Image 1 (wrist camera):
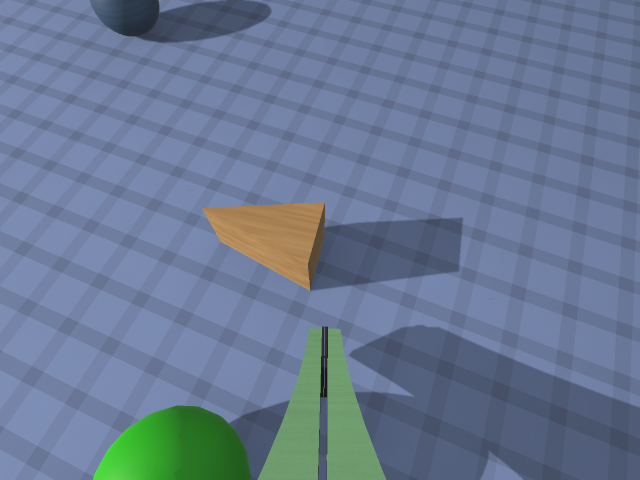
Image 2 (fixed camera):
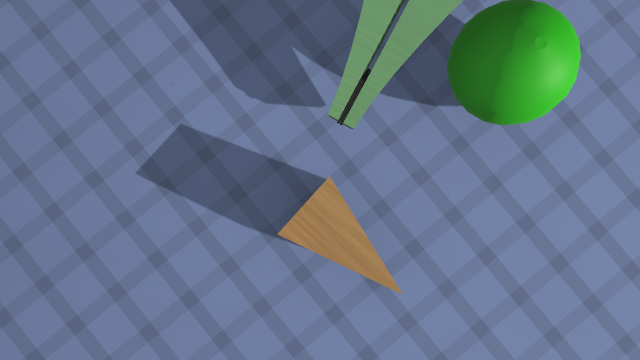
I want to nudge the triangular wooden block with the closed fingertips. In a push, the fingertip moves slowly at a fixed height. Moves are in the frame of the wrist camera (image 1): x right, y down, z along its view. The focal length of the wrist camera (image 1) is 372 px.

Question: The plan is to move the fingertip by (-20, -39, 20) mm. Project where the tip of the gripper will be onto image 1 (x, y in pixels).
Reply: (282, 247)

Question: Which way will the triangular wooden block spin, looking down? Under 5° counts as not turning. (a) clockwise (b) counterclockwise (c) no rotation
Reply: b

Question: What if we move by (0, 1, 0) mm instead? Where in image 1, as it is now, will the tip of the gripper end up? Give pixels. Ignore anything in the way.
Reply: (324, 343)
